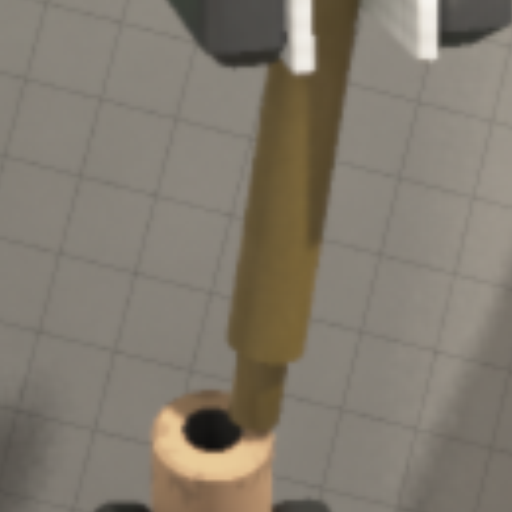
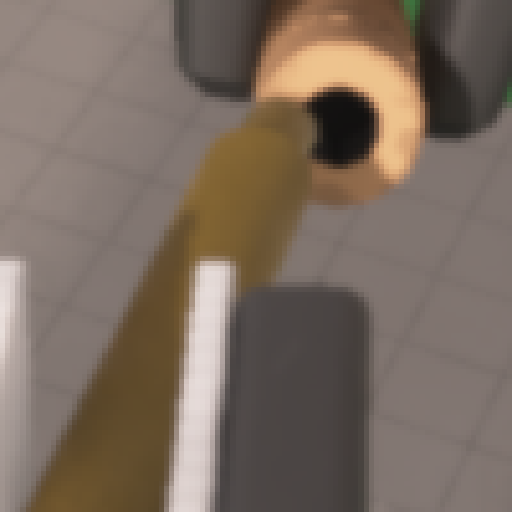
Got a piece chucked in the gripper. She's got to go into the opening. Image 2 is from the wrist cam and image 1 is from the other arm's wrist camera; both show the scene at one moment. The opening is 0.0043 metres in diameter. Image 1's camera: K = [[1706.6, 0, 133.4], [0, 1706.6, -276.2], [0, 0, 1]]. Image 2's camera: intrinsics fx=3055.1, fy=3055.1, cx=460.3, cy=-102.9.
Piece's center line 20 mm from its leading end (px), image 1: [294, 154]
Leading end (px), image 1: [253, 418]

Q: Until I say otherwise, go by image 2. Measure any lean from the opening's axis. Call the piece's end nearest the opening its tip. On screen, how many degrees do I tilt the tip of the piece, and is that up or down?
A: 12°, down
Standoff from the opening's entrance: 0.6 mm
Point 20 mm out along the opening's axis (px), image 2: [344, 235]
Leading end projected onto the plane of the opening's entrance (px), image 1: [253, 424]
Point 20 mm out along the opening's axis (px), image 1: [213, 199]
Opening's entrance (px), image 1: [212, 430]
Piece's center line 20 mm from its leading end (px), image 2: [190, 320]

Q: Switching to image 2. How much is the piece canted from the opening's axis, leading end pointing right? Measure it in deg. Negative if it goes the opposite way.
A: 11
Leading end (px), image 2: [280, 127]
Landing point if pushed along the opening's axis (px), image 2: [280, 124]
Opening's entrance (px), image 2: [339, 126]
